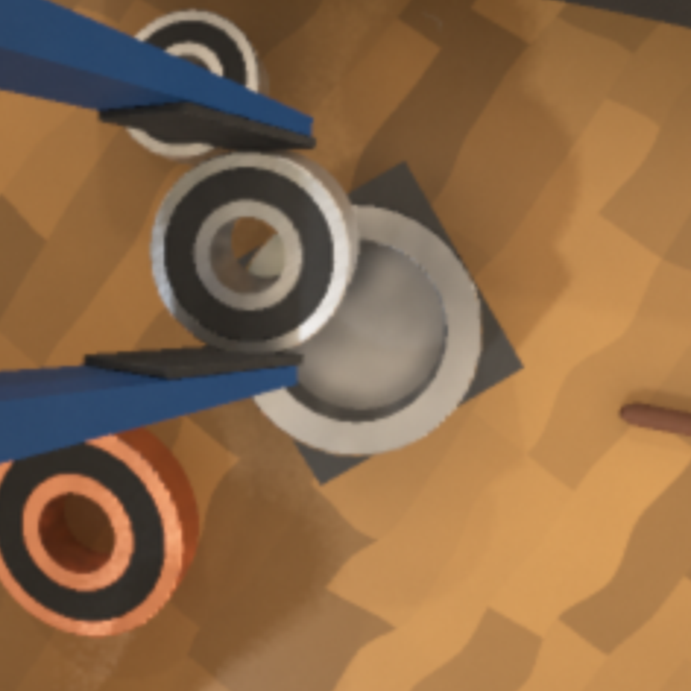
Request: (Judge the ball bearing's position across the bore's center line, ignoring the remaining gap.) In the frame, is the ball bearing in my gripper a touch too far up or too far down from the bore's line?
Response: up

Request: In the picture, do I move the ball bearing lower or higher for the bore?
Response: Move it lower in the picture.

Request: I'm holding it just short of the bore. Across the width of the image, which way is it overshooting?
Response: To the left.

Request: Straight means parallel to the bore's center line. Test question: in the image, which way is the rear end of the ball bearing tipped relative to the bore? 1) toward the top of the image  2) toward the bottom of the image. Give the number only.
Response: 2

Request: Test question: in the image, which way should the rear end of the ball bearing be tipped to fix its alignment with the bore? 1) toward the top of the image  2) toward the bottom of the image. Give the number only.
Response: 1
